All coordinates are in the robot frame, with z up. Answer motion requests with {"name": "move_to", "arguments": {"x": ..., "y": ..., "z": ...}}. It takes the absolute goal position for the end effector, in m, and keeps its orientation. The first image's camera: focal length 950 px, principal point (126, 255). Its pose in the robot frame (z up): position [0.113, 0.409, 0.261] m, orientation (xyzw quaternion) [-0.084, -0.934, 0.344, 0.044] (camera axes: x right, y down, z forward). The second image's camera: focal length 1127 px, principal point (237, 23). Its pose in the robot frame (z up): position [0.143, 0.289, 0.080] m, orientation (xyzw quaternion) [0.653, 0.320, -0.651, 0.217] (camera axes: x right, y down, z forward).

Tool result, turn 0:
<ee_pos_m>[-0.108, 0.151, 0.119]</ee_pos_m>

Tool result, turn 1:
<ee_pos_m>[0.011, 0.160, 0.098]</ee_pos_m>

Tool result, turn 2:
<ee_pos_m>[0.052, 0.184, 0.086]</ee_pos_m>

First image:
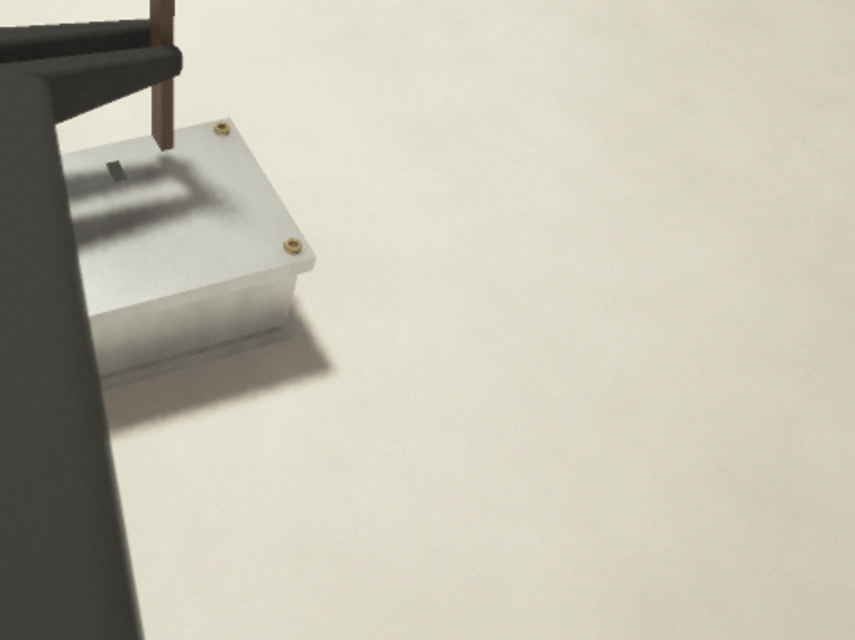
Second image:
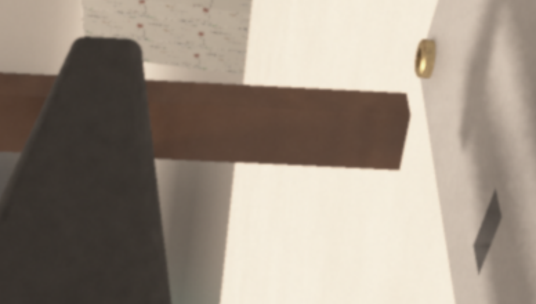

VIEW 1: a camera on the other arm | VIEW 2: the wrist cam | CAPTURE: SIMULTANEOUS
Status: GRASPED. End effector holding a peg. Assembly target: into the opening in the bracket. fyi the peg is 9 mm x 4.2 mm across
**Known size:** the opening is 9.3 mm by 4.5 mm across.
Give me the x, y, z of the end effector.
[0.052, 0.184, 0.086]
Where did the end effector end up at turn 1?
[0.011, 0.160, 0.098]
